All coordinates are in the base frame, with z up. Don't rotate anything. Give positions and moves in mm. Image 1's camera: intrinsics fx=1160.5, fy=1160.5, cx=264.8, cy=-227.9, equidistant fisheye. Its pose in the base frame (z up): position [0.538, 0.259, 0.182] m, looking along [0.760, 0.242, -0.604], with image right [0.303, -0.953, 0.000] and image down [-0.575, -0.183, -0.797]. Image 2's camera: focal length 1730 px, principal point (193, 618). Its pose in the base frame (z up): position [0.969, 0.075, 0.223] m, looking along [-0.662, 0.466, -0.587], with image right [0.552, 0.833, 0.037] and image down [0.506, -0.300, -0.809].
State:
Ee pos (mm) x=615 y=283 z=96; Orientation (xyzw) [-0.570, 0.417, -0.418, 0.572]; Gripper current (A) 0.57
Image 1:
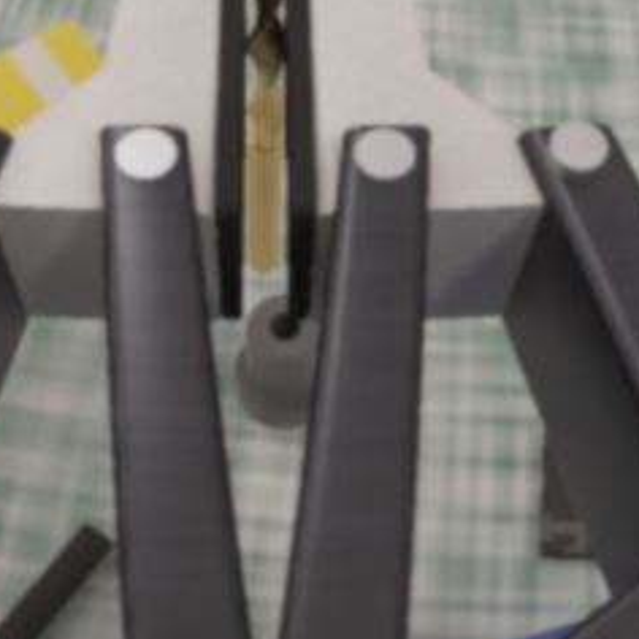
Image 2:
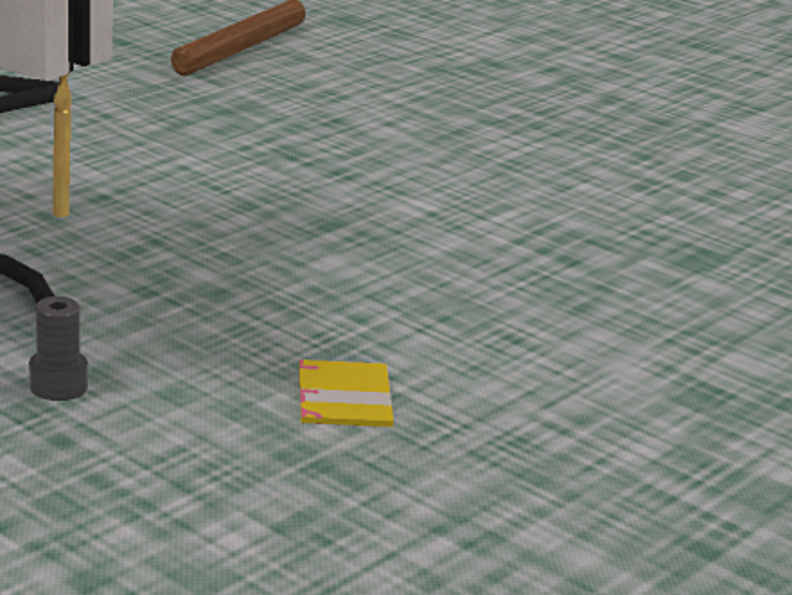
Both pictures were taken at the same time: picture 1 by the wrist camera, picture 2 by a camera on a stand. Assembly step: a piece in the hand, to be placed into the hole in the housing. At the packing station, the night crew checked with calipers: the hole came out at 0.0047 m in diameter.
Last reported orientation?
[-0.570, 0.417, -0.418, 0.572]
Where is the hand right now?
x=615 y=283 z=96
